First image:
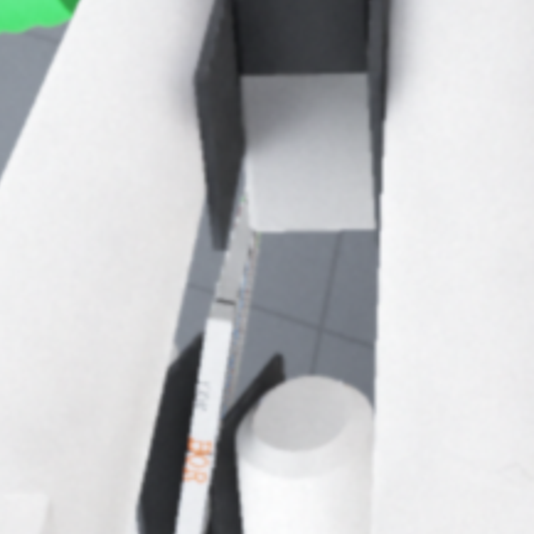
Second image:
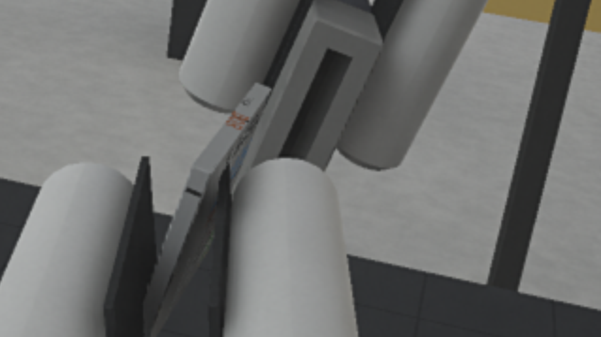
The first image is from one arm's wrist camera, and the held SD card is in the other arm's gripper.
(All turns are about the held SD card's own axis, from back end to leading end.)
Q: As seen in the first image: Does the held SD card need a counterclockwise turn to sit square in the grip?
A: No
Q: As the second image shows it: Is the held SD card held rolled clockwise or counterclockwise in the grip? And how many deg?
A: 22 degrees clockwise
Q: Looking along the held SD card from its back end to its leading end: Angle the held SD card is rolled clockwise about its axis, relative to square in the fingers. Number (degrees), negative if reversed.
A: 22
